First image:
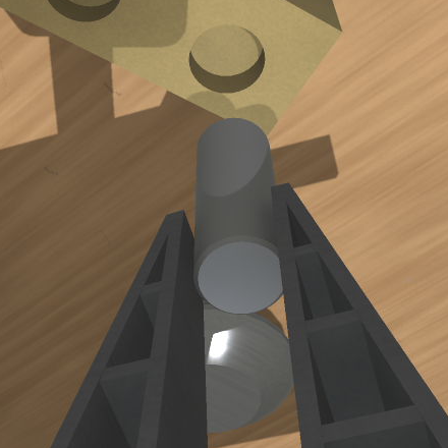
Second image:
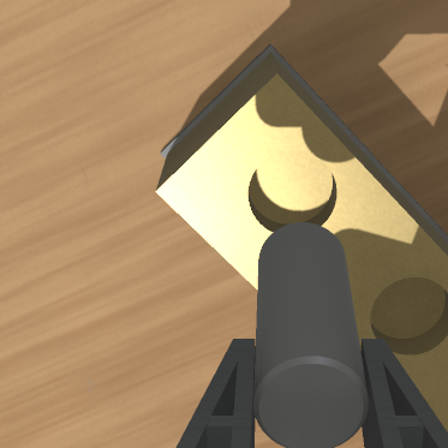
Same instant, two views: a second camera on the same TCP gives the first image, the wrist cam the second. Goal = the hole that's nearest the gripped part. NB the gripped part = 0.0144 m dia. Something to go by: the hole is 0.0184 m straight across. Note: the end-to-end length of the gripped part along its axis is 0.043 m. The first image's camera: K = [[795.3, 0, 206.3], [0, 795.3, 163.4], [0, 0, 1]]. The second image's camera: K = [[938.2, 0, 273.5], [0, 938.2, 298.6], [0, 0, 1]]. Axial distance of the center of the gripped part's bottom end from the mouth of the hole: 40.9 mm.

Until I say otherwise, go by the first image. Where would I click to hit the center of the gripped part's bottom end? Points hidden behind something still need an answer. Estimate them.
(233, 149)

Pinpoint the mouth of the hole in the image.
(226, 59)

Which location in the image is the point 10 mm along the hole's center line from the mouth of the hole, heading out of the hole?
(227, 79)

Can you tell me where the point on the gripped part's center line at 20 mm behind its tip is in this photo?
(236, 200)

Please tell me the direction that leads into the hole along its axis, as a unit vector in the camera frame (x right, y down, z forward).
[0.01, -0.56, 0.83]

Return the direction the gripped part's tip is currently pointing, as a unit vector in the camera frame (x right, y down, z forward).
[0.00, -0.46, 0.89]

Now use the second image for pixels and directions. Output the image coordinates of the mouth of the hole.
(292, 194)

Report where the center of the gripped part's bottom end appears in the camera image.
(301, 261)

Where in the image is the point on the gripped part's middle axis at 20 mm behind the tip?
(305, 318)

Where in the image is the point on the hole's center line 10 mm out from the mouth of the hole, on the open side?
(295, 207)

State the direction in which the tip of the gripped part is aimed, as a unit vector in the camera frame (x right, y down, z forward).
[0.00, -0.46, 0.89]

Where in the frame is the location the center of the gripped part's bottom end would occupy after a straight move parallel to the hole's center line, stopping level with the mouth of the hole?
(288, 197)

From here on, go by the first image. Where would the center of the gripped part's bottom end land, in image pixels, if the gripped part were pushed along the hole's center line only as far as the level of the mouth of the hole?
(229, 56)

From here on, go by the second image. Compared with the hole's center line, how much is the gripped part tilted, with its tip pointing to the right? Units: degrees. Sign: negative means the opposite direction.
3

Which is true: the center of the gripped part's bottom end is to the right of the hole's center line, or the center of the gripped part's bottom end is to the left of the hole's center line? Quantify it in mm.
1 mm left

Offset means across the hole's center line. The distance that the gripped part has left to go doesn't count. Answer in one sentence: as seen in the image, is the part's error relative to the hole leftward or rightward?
Its error is leftward.

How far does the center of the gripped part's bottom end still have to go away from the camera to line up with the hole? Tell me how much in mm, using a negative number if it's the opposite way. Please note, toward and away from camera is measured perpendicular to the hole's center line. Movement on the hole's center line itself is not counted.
0

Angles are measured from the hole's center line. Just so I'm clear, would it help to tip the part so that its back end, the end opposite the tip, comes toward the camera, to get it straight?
Yes
